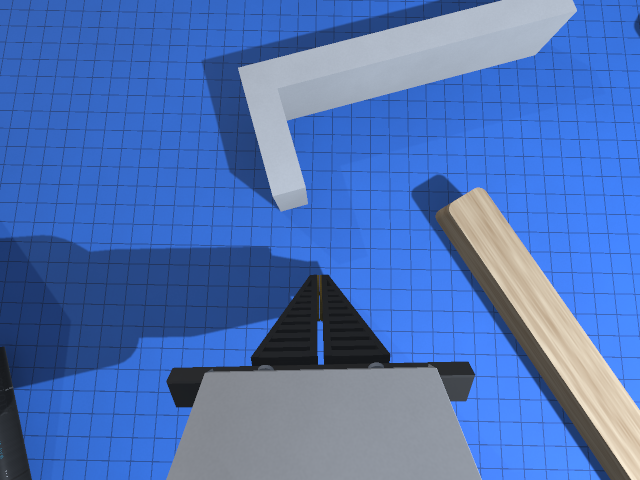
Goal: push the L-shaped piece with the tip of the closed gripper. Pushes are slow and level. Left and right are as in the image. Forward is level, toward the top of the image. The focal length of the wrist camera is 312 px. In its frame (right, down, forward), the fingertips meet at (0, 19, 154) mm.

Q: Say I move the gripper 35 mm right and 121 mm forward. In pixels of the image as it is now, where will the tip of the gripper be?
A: (383, 55)

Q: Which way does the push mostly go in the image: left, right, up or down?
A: up

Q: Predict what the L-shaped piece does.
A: It slides along with almost no turn.
